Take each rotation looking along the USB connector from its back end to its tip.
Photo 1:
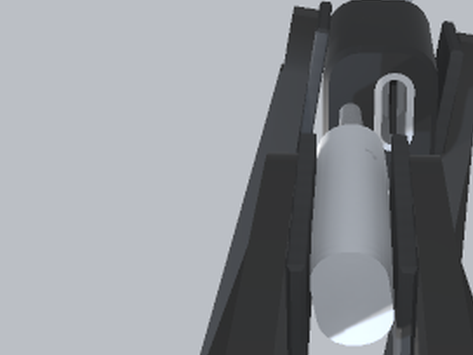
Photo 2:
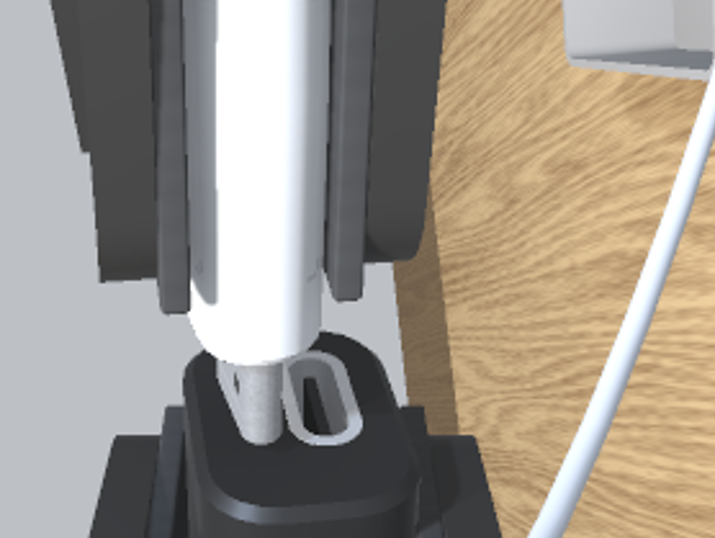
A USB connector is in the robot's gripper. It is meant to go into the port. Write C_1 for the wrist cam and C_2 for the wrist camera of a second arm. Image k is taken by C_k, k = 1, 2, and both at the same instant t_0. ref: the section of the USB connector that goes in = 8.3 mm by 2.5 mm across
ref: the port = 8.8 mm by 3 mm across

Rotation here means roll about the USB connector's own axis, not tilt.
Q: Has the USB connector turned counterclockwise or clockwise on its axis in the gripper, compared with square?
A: Counterclockwise
